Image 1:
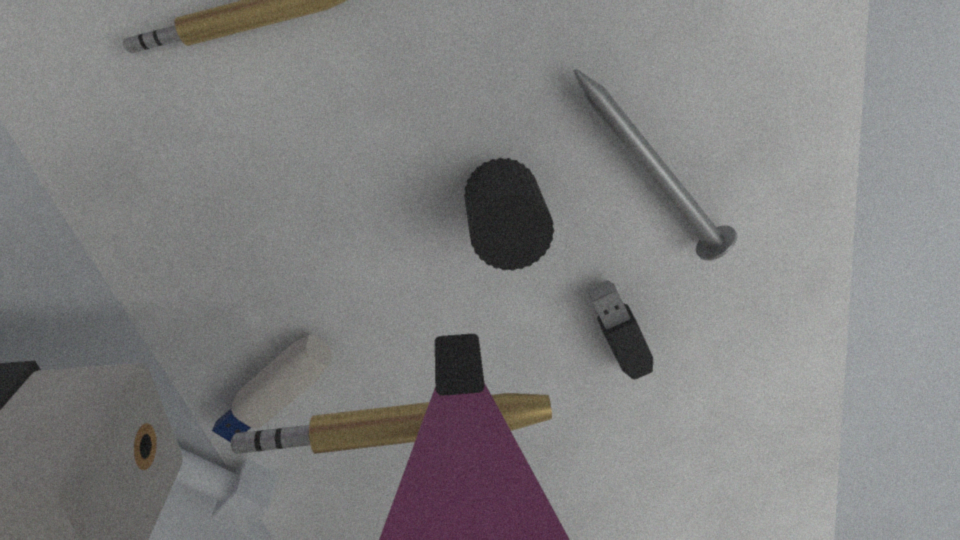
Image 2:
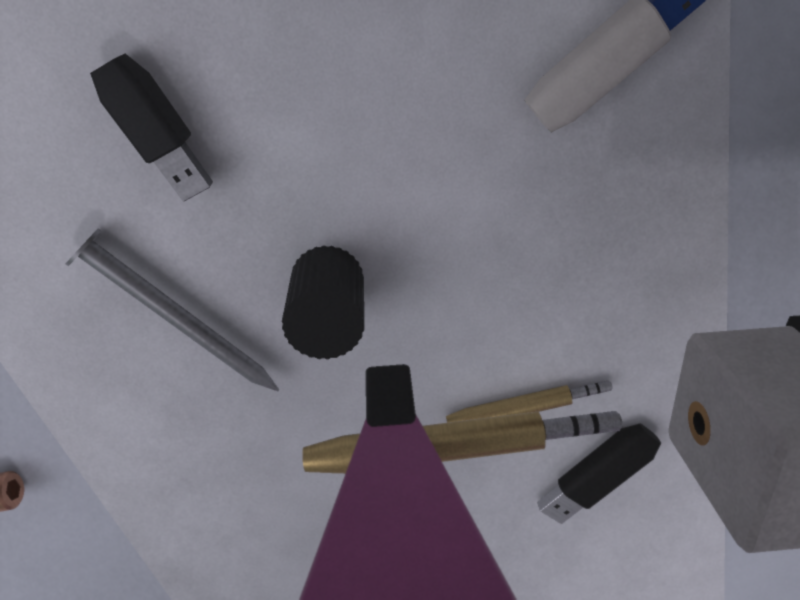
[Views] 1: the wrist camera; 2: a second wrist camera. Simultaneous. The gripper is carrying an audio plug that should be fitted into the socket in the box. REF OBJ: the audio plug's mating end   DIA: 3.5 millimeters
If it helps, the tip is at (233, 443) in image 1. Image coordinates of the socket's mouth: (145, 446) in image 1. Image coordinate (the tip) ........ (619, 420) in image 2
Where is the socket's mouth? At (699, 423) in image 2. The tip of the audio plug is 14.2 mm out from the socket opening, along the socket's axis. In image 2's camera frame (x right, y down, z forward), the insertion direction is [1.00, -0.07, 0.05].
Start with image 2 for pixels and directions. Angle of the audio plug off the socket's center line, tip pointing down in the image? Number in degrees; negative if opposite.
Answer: -2.3
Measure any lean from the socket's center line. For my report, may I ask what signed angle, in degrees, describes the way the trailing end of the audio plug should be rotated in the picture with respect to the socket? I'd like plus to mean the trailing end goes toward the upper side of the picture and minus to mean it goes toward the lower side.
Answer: +2.3°
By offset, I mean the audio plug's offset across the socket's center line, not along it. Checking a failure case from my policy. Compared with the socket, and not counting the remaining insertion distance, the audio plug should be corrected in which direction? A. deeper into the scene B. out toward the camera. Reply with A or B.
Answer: A
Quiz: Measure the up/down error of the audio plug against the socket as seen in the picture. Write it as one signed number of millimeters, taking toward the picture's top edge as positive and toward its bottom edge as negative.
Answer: +1.6 mm
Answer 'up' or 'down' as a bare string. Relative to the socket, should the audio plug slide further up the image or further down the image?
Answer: down
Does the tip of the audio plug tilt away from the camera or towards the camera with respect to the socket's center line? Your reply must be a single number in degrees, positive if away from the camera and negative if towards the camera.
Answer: -1.7
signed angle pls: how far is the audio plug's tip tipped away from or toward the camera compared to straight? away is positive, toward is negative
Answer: -1.7°
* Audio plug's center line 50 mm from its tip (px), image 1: (520, 410)
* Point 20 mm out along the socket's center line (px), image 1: (264, 436)
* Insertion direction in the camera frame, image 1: [-1.00, 0.07, -0.05]
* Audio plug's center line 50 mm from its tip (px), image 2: (334, 455)
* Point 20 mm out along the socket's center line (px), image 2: (587, 432)
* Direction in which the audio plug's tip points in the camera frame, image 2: [0.99, -0.12, 0.03]
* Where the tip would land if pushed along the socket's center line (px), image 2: (699, 413)
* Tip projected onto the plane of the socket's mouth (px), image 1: (149, 450)
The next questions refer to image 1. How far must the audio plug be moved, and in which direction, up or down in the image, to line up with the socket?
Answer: 0.8 mm up
